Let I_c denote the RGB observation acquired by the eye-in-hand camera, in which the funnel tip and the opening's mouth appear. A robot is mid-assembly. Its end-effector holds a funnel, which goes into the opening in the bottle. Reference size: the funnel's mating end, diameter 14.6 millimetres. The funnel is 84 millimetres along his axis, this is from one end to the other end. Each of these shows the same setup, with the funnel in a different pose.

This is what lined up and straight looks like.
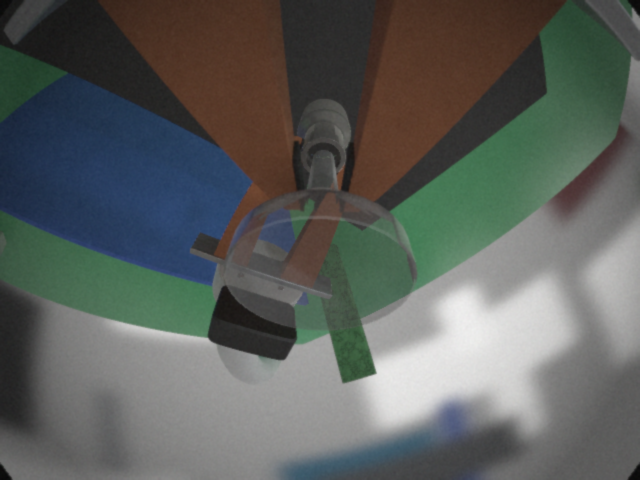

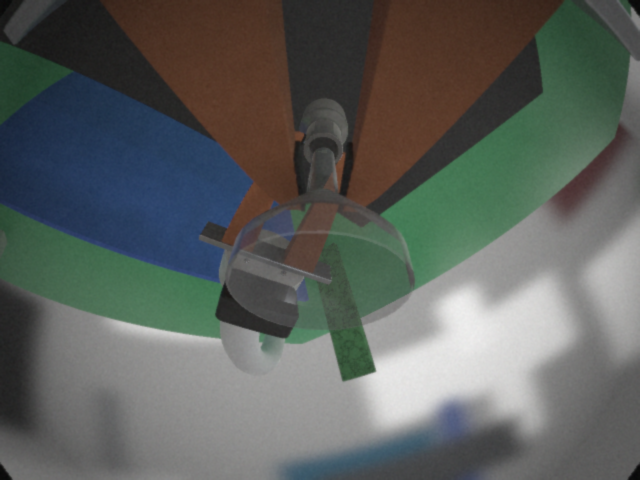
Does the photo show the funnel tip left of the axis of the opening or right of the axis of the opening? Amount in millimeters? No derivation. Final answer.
Right, 0.3 mm

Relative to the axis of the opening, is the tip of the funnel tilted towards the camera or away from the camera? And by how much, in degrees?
Towards, 3°
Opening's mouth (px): x=323, y=151

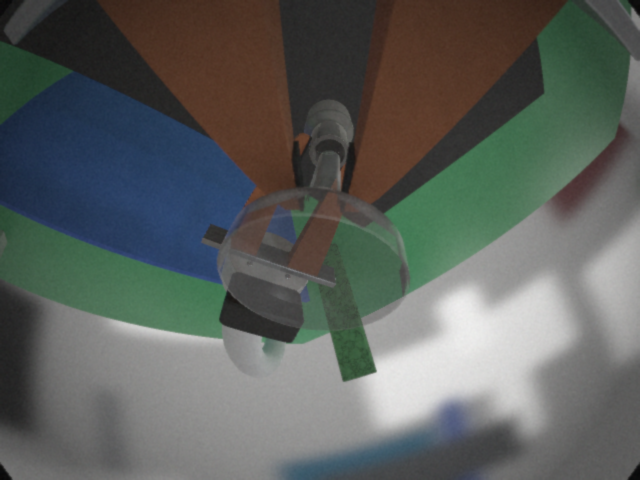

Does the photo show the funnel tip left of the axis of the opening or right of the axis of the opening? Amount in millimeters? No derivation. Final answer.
Left, 0.1 mm

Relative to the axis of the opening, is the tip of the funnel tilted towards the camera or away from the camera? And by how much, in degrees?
Away, 1°
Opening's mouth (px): x=329, y=153

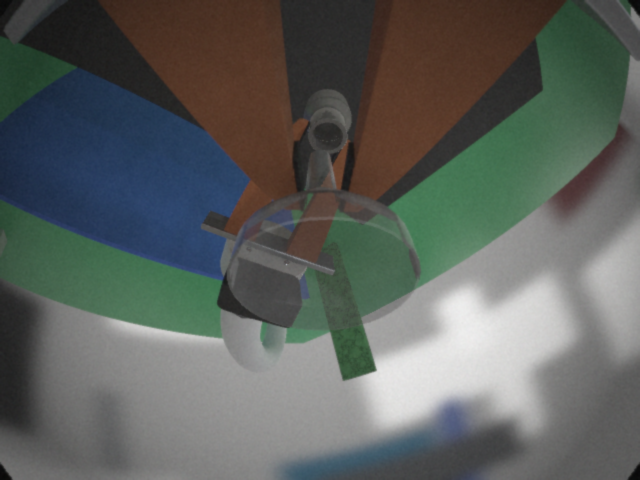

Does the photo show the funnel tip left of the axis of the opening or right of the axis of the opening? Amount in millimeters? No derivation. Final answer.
Left, 4.2 mm

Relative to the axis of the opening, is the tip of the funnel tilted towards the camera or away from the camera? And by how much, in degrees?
0°
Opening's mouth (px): x=327, y=136

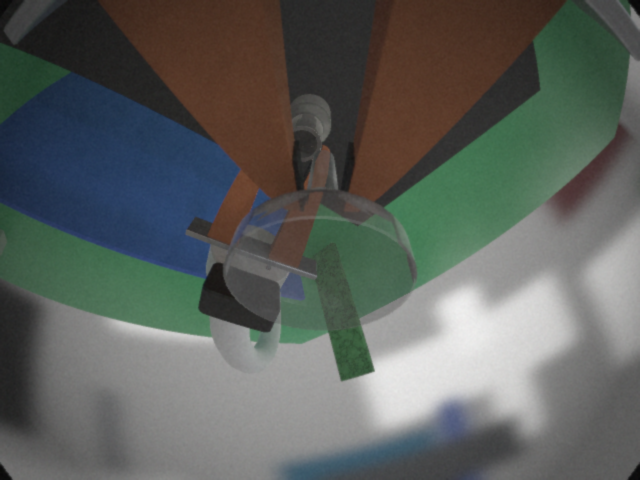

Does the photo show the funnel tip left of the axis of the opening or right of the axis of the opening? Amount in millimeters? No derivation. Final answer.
Right, 13.6 mm

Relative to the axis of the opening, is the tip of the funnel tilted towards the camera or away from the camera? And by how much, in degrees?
0°
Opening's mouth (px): x=302, y=144

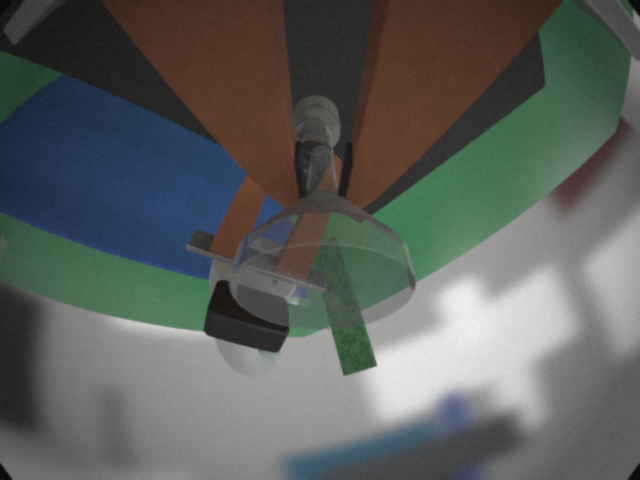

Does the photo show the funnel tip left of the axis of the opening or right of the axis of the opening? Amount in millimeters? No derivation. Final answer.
Right, 5.8 mm

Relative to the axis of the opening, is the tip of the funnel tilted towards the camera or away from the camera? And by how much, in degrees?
Towards, 4°
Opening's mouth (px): x=311, y=155

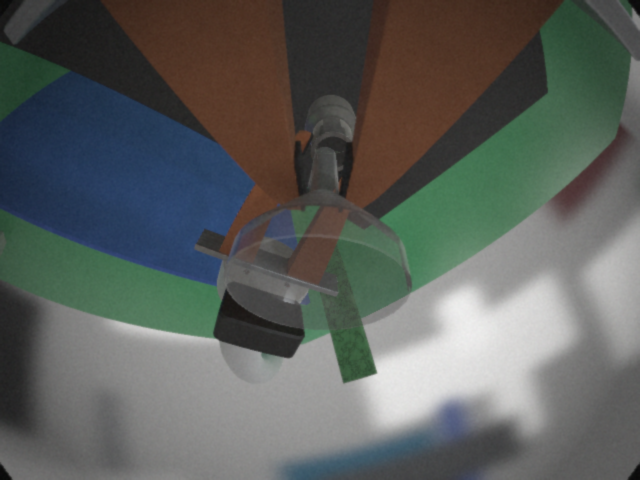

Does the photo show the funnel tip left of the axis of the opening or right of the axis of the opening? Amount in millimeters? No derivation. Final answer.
Left, 4.4 mm

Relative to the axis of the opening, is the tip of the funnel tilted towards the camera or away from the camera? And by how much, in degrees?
Towards, 4°
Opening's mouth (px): x=333, y=152

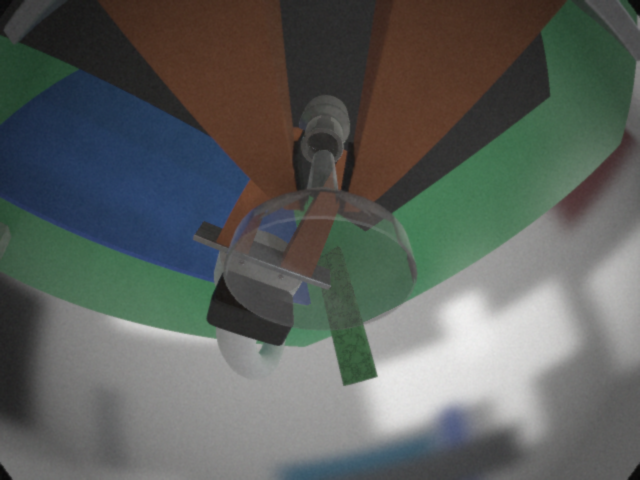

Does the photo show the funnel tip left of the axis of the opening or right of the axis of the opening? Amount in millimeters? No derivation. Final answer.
Right, 1.4 mm

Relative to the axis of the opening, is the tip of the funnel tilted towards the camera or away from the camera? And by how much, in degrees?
Towards, 1°
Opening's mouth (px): x=322, y=147
